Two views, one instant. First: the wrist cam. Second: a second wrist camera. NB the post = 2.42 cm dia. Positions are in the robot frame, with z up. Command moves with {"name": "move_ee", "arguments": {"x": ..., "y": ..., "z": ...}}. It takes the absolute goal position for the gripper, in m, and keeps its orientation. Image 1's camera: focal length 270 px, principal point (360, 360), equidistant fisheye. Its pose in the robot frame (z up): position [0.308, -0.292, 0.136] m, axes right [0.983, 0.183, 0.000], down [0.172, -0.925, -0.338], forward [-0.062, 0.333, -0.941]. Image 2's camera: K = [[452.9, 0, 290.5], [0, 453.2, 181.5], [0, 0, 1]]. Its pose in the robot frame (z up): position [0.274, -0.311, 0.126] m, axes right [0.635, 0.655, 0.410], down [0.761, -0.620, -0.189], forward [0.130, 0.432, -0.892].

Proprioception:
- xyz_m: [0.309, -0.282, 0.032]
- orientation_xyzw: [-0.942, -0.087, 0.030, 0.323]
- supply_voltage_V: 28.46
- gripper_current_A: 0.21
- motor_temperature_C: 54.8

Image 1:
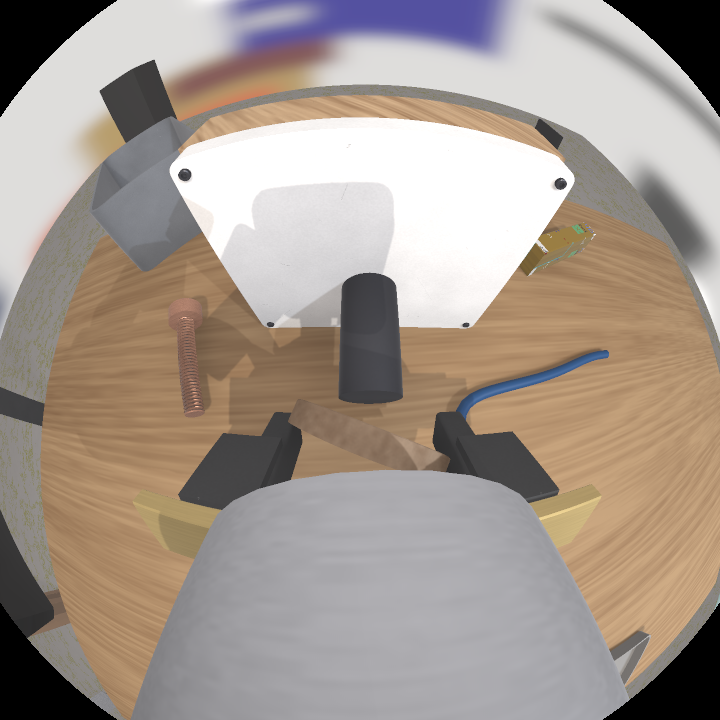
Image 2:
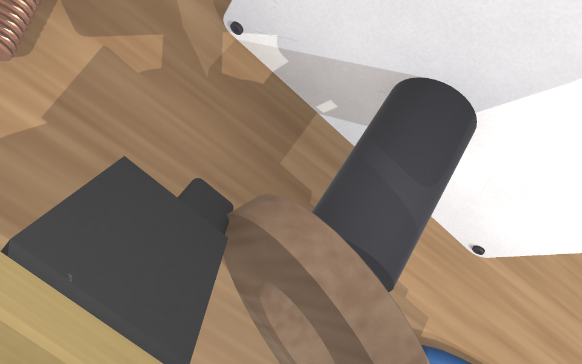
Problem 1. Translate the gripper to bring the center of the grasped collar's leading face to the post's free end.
{"name": "move_ee", "arguments": {"x": 0.306, "y": -0.269, "z": 0.026}}
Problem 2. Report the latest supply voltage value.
28.46 V
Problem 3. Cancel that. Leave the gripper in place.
{"name": "move_ee", "arguments": {"x": 0.309, "y": -0.282, "z": 0.032}}
